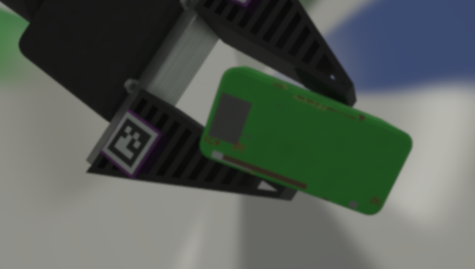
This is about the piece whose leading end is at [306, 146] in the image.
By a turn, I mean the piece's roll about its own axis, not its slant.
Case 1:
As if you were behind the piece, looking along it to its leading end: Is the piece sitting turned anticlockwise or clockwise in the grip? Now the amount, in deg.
13.3° clockwise

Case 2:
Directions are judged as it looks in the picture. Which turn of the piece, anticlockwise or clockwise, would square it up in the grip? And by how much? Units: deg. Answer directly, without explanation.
13.3° clockwise

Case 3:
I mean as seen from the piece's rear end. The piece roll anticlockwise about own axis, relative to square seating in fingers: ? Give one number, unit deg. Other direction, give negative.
-13.3
